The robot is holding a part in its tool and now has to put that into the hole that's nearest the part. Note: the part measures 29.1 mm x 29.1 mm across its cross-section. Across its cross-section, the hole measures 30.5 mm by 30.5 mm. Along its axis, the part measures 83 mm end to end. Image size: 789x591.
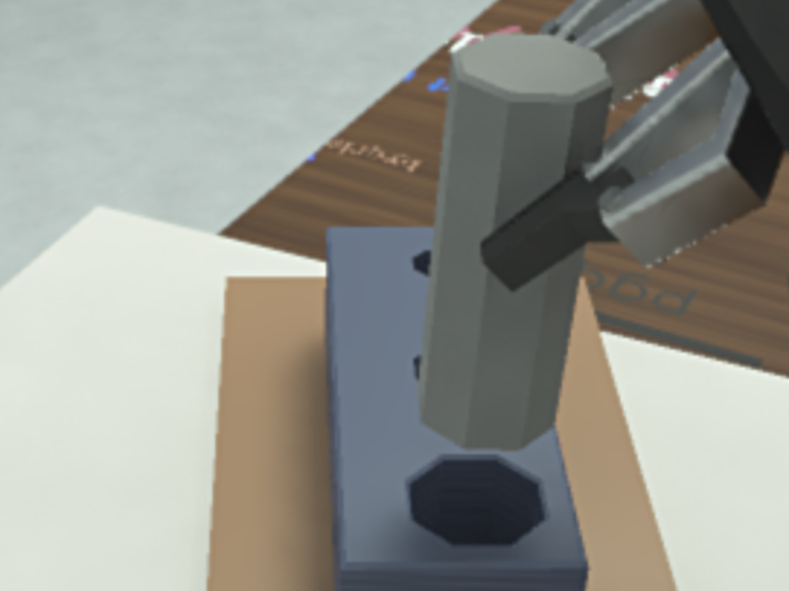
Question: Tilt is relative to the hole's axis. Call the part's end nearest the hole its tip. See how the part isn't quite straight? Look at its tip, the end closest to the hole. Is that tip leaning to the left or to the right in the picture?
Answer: Left
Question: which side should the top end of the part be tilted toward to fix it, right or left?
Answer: left
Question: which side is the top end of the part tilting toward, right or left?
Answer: right
